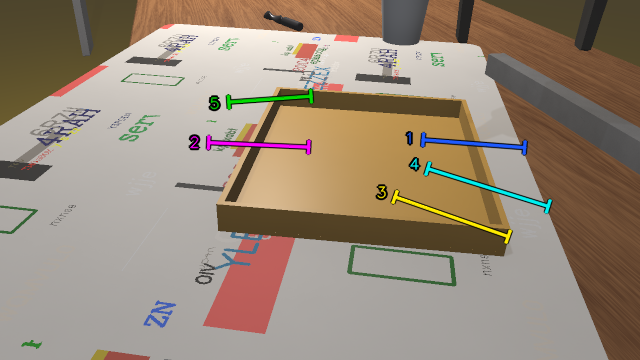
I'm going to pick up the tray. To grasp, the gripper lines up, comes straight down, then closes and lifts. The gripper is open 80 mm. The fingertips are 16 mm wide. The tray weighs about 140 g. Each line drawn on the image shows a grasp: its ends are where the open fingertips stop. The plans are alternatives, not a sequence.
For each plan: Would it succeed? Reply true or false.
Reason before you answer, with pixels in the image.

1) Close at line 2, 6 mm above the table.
Open fingertips: (208, 142) and (308, 147)
Way in: clear.
The fingers overlap it by 14 mm from their tips.
Width at the pads: 4 mm
Once gripped, the pads press on it head-on.
Weight: about 140 g
Center of mass: (364, 159), 85 mm horizontally from the middle of where it's gripped
The pads can hold that.
Answer: true

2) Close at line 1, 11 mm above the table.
Open fingertips: (423, 139) and (524, 147)
Way in: clear.
The fingers overlap it by 9 mm from their tips.
Width at the pads: 3 mm
Once gripped, the pads press on it head-on.
Weight: about 140 g
Center of mass: (364, 159), 90 mm horizontally from the middle of where it's gripped
The pads can hold that.
Answer: true
